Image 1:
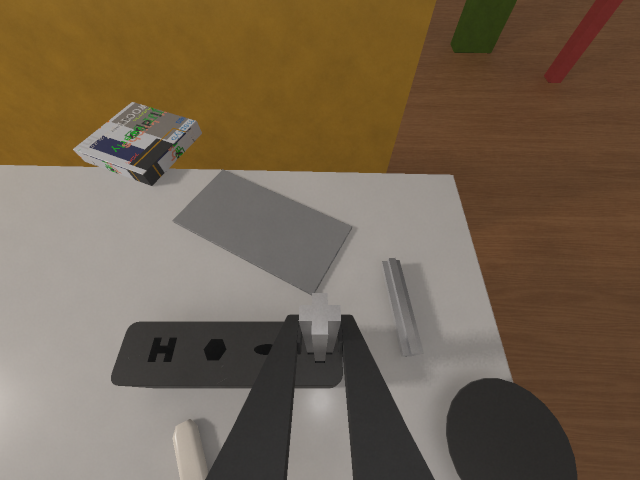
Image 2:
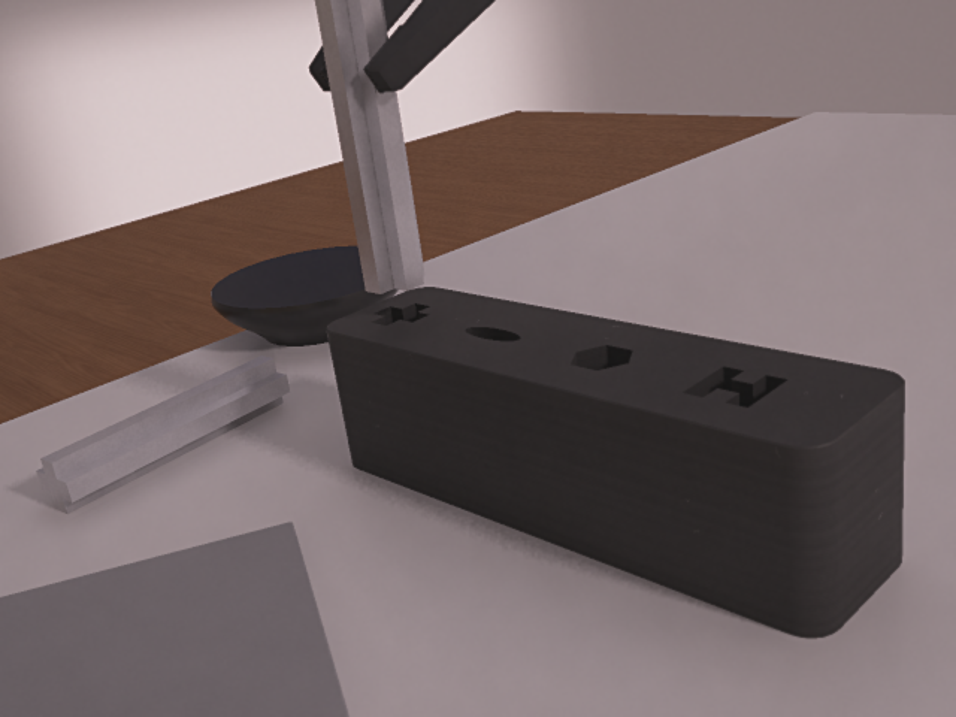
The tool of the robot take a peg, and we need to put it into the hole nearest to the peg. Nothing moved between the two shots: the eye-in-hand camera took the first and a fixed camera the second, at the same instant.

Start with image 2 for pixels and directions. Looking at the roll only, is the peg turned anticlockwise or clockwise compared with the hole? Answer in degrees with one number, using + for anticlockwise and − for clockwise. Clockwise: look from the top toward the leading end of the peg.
0.0

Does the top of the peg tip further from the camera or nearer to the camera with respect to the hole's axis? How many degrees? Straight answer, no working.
0.0°
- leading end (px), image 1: [320, 347]
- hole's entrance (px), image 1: [320, 349]
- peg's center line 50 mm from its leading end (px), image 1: [320, 330]
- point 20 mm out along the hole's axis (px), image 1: [320, 344]
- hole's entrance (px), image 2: [401, 314]
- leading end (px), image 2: [395, 283]
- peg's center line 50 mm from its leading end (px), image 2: [366, 104]
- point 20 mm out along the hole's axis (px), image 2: [389, 246]
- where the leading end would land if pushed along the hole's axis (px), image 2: [400, 314]
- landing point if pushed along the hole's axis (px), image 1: [320, 349]
